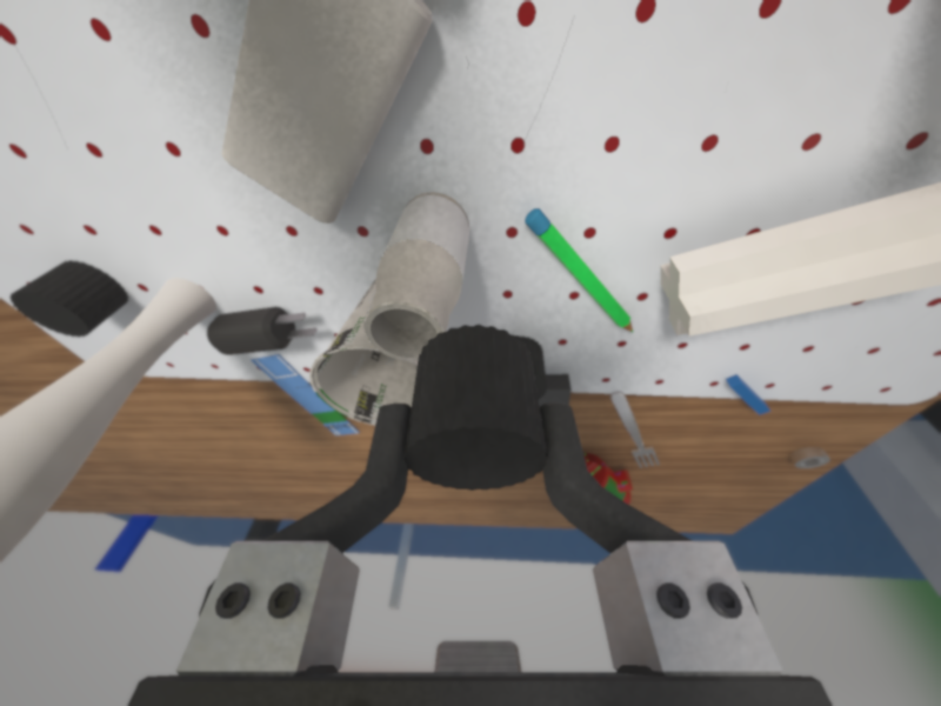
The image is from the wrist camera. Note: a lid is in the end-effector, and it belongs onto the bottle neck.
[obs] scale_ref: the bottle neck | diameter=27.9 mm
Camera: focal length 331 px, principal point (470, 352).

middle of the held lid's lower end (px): (474, 366)
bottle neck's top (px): (404, 335)
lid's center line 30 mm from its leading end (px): (475, 461)
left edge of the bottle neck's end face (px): (364, 327)
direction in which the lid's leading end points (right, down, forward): [0.00, -0.73, 0.68]
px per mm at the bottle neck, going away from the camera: 2.1

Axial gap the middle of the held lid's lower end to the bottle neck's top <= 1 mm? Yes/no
no
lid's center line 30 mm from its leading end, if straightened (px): (467, 461)
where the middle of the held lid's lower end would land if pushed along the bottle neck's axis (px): (477, 333)

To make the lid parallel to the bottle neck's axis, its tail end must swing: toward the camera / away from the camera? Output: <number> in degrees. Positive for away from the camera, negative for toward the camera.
1

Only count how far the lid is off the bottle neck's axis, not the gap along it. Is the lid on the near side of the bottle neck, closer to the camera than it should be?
Yes

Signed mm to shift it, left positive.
23.8 mm
